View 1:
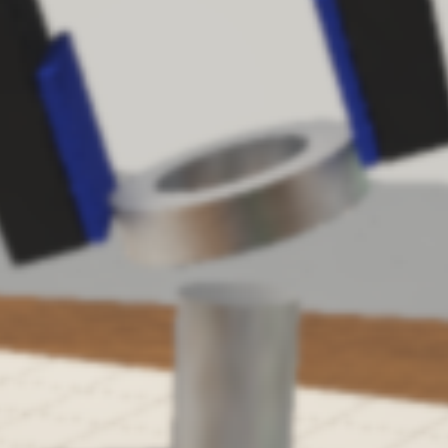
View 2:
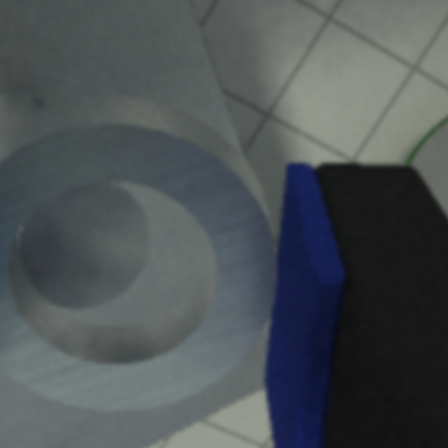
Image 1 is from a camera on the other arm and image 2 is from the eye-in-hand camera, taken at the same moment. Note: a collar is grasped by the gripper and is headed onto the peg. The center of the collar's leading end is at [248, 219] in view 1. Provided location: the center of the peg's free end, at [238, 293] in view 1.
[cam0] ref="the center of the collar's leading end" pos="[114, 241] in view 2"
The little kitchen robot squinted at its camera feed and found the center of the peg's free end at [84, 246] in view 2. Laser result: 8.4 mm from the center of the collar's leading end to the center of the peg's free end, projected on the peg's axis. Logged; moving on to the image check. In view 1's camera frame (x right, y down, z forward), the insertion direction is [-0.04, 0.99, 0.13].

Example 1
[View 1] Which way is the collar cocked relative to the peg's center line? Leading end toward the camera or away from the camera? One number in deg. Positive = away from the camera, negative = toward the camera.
5

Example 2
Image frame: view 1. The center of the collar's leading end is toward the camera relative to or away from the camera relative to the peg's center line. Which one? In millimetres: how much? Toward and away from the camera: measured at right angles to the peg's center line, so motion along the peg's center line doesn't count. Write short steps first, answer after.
View 1: leading end at [248, 219], peg at [238, 293]
View 2: leading end at [114, 241], peg at [84, 246]
Let g be the gap along the axis, d the offset away from view 1's camera, and s the offset to the right in view 1
s ≈ 0.7 mm
In view 1 it looks 9.0 mm out along the axis: 0.98 g + 0.2 d = 9.0
In view 2 it looks 1.4 mm out along the axis: 0.46 g - 0.75 d + 0.48 s = 1.4
Solving: g = 8.4 mm, d = 3.7 mm
Answer: Away, 3.7 mm

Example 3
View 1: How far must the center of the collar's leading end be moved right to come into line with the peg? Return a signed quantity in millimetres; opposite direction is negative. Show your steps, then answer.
Leading end at [248, 219], peg at [238, 293]
Gap along the axis ≈ 8.4 mm
Pushed straight on, it lands at [245, 287]
Its miss has a component of 6.1 px right
Scale that way ≈ 8.24 px/mm
Offset = 6.1 / 8.24 = 0.7 mm
Answer: -0.7

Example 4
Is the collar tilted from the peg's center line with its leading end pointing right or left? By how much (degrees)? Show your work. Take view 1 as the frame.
Leading end at [248, 219]
10 mm back along its center line: [225, 142]
If it were straight, that would be at [252, 138]
The difference has a component of 26.8 px left
At about 8.26 px/mm, that's 26.8 / 8.26 = 3.2 mm
Its back end leans asin(3.2 / 10) = 19° that way, so its leading end points right
Answer: Right, 19°
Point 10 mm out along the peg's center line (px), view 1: [242, 211]
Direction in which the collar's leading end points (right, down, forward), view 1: [0.29, 0.94, 0.19]
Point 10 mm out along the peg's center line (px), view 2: [112, 283]
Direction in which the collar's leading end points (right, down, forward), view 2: [0.08, -0.46, 0.89]
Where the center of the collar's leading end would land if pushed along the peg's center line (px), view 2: [91, 212]

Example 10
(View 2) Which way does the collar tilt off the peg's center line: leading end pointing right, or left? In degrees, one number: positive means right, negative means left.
19

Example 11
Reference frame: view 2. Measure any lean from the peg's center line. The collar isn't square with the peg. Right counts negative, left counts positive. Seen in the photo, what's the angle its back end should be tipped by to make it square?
-19°
